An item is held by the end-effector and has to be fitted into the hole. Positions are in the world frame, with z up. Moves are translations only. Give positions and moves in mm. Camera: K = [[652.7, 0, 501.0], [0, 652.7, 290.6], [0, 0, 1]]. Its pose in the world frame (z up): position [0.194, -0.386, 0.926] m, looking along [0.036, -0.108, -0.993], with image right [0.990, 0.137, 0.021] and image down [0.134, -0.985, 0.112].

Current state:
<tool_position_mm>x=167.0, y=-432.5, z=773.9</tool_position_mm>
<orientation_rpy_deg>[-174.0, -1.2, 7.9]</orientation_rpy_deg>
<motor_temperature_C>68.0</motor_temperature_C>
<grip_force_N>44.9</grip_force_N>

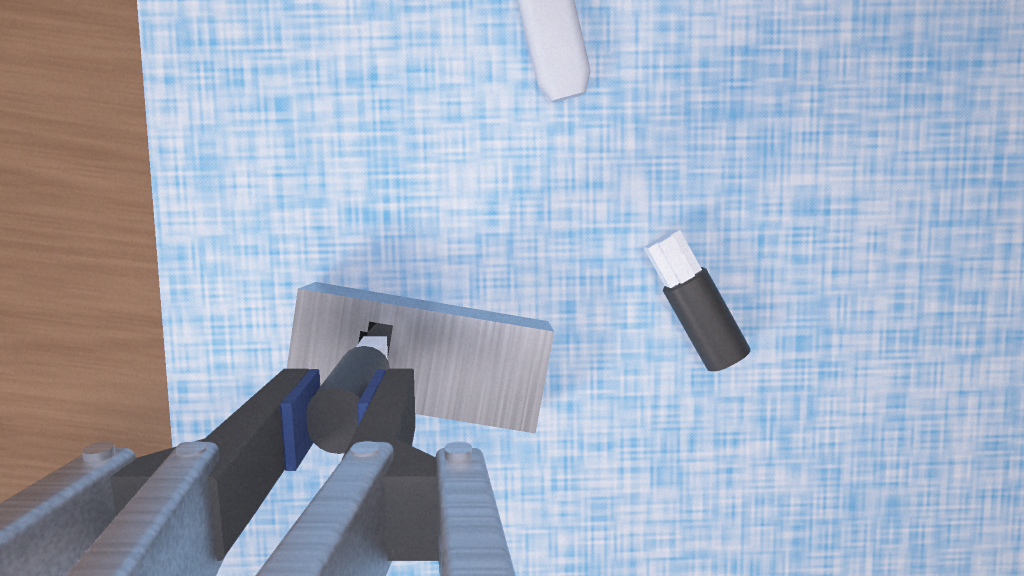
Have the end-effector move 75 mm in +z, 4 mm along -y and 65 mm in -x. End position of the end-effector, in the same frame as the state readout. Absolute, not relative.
x=102.0, y=-436.5, z=848.9
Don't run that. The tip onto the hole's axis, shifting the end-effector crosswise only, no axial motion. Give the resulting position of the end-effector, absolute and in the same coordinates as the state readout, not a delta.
x=165.5, y=-431.2, z=773.9
